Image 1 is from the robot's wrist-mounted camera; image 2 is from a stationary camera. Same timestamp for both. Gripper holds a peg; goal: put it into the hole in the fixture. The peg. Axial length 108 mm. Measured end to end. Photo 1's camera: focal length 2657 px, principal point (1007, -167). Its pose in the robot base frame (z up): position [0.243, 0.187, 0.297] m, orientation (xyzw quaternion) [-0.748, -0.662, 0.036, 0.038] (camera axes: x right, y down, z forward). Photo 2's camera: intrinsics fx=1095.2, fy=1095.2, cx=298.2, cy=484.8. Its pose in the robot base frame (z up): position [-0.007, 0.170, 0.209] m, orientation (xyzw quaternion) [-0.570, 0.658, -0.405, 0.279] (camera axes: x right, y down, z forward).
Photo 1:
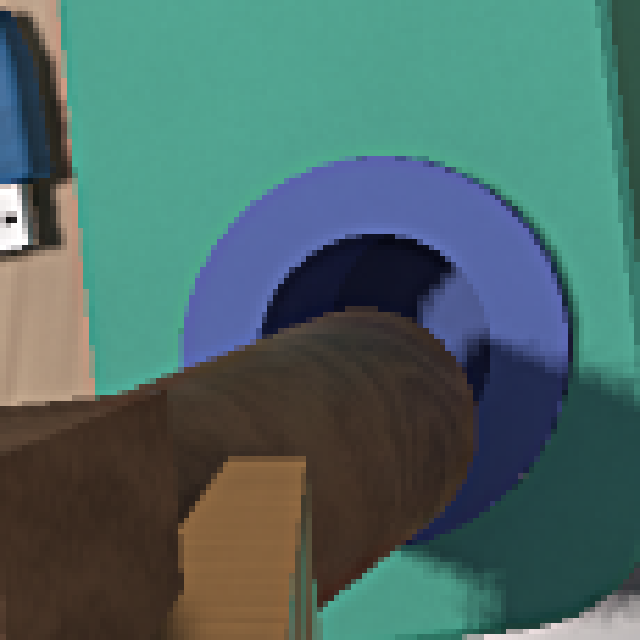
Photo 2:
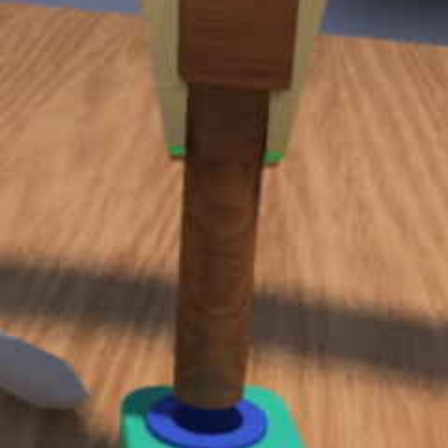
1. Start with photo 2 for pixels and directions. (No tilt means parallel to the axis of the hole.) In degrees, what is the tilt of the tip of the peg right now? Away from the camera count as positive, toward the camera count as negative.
-2°
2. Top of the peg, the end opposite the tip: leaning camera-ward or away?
Away
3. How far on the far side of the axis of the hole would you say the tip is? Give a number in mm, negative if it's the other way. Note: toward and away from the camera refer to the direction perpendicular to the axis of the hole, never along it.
5.9
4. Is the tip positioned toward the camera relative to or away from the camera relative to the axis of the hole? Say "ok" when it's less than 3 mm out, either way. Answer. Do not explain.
Away
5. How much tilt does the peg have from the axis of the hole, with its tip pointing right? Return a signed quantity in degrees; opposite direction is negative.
-1
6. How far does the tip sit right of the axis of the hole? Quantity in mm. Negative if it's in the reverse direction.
-0.2
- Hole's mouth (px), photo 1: (374, 351)
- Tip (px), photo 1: (359, 428)
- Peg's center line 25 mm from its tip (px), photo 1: (272, 477)
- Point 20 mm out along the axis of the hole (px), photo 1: (312, 374)
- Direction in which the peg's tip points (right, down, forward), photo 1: [0.01, 0.08, 1.00]
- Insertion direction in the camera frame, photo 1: [0.00, 0.11, 0.99]
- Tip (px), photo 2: (208, 393)
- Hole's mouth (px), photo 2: (207, 417)
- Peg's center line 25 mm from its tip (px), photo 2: (214, 307)
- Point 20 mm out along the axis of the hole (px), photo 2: (211, 351)
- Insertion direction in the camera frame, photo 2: [-0.09, 0.85, 0.52]
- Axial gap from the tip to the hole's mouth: 4.6 mm
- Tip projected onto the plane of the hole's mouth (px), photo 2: (207, 407)
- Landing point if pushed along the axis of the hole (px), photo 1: (372, 421)
